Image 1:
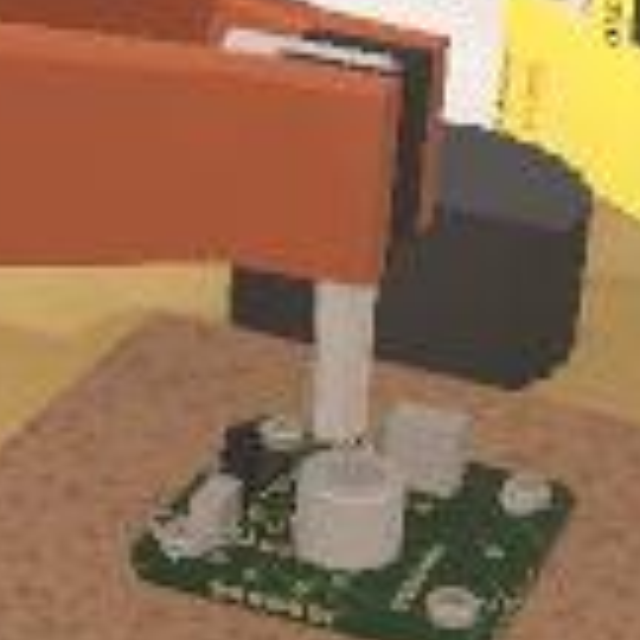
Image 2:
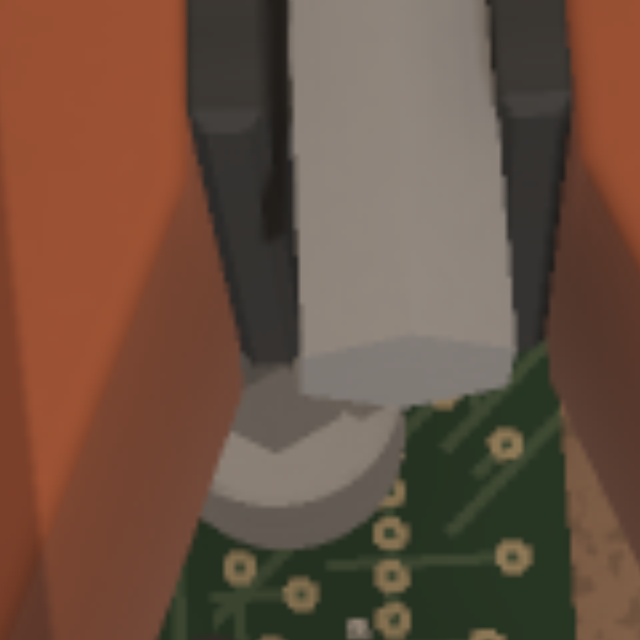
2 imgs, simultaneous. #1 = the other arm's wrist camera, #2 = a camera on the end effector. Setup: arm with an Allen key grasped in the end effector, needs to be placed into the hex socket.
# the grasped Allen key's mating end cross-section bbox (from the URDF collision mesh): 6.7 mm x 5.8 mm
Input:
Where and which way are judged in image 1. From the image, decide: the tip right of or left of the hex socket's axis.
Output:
left
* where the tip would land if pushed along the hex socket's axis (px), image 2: (361, 400)
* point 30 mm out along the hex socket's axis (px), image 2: (226, 138)
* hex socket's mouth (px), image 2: (275, 384)
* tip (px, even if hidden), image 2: (357, 354)
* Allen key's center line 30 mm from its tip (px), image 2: (372, 82)
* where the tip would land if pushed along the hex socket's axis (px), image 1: (332, 486)
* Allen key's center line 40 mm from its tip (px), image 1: (358, 99)
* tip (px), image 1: (337, 430)

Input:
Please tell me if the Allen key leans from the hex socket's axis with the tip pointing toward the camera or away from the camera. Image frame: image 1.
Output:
away
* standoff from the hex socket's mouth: 7.0 mm
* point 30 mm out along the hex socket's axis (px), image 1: (375, 229)

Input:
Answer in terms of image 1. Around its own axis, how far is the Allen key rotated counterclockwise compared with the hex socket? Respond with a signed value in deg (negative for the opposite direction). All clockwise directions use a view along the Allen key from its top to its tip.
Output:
1
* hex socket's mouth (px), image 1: (353, 472)

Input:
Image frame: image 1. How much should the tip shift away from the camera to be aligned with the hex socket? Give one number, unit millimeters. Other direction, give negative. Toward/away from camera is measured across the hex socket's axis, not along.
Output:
3.7

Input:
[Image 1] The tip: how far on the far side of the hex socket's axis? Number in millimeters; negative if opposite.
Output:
-3.7
